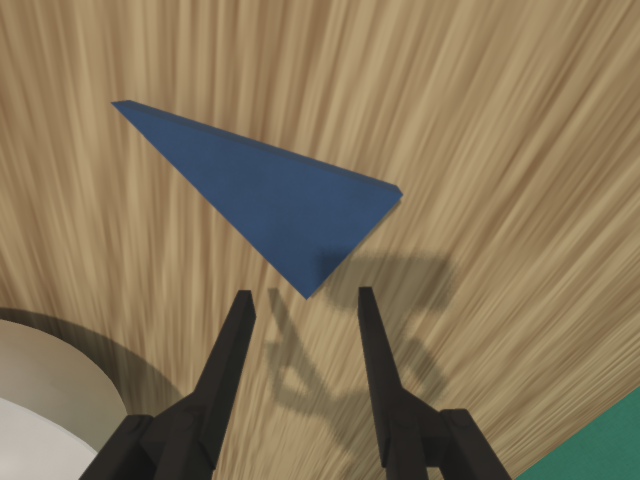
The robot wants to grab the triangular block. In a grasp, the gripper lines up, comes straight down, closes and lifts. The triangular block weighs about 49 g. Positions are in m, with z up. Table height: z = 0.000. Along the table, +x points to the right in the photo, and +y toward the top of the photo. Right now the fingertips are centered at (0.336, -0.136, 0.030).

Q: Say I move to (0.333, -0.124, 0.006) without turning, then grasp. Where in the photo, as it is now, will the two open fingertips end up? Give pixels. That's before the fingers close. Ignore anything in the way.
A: (254, 254) and (348, 251)

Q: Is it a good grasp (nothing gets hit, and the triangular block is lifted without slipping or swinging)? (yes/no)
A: no

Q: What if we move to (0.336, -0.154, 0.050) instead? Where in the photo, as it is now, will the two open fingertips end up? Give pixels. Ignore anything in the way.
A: (249, 365) and (360, 363)

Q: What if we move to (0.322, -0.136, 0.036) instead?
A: (220, 313) and (328, 310)

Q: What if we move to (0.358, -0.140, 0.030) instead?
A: (299, 310) and (402, 308)

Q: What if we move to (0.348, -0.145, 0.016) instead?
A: (282, 298) and (375, 296)
